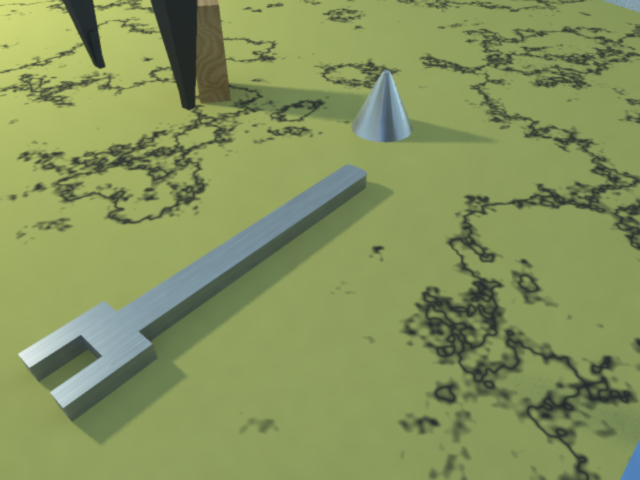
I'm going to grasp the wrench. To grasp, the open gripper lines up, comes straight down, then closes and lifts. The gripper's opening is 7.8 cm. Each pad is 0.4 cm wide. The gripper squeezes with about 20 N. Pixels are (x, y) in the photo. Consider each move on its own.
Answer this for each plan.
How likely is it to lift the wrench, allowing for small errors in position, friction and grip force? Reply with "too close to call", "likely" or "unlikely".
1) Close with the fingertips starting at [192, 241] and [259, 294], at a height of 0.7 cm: likely
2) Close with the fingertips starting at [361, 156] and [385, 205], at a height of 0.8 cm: unlikely
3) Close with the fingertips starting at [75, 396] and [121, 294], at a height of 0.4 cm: unlikely
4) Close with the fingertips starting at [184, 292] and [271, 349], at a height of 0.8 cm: unlikely
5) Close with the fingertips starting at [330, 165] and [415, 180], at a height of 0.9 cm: unlikely
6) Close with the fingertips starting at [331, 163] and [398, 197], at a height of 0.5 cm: unlikely
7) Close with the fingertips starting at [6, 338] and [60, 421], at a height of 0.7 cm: unlikely
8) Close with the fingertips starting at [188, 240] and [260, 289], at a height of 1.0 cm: likely
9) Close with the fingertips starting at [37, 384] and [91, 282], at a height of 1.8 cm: unlikely
